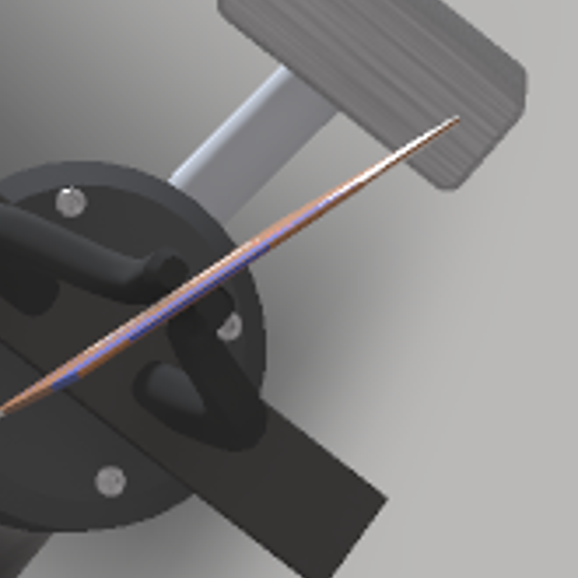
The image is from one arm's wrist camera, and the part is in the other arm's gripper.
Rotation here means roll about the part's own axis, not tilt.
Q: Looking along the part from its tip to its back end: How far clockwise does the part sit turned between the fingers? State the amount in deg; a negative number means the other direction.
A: 19
